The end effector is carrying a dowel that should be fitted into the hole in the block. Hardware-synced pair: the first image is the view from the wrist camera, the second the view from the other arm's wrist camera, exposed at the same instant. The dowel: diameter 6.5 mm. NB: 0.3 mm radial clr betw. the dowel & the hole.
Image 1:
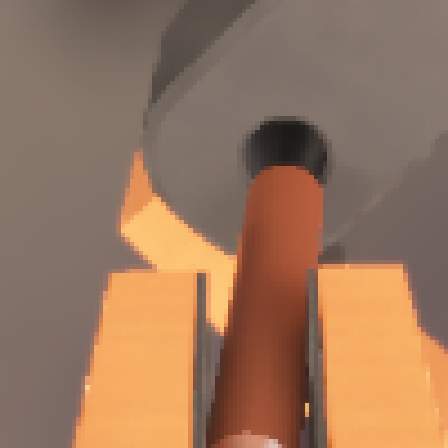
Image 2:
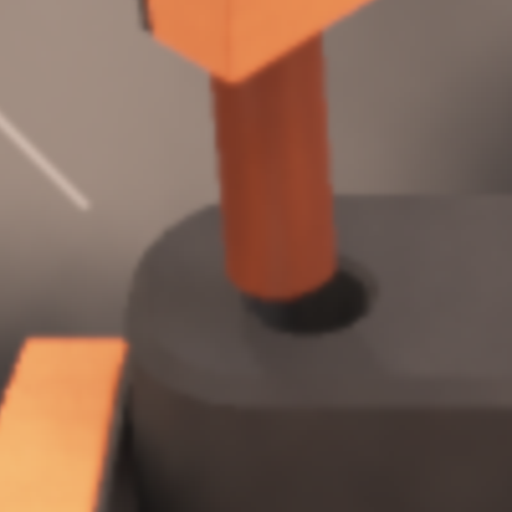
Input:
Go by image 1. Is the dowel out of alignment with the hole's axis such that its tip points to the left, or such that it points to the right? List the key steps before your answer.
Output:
Tip at (286, 196)
30 mm back along its center line: (259, 397)
If it were straight, that would be at (283, 397)
The difference has a component of 23.7 px to the left
At about 14.35 px/mm, that's 23.7 / 14.35 = 1.7 mm
Its rear end leans asin(1.7 / 30) = 3° that way, so its tip points to the right
Answer: right
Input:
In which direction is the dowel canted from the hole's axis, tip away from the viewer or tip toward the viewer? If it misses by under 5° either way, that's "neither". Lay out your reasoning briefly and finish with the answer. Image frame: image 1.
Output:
Tip at (286, 196)
30 mm back along its center line: (259, 397)
If it were straight, that would be at (283, 397)
The difference has a component of 0.4 px away from the viewer
At about 12.57 px/mm, that's 0.4 / 12.57 = 0.0 mm
Its rear end leans asin(0.0 / 30) = 0° that way
Answer: neither
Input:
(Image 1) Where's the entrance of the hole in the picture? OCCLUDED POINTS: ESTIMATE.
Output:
(285, 159)
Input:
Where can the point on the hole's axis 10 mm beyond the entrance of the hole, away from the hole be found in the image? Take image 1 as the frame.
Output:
(284, 214)
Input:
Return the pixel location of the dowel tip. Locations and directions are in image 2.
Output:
(281, 274)
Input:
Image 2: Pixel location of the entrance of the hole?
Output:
(309, 291)
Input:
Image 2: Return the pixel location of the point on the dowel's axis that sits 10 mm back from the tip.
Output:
(271, 126)
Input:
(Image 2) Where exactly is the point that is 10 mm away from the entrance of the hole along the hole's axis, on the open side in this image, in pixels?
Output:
(306, 151)
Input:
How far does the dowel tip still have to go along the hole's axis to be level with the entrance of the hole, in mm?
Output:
2.5 mm
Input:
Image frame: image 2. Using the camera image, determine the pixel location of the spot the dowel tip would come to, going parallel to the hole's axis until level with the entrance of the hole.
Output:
(282, 308)
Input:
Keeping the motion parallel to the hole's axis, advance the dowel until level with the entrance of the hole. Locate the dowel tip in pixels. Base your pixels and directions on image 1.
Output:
(286, 183)
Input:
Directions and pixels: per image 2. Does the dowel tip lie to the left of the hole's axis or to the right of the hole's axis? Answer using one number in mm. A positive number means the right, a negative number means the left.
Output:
-1.6
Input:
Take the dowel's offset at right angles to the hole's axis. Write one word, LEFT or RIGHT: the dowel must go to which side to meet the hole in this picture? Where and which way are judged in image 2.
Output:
RIGHT
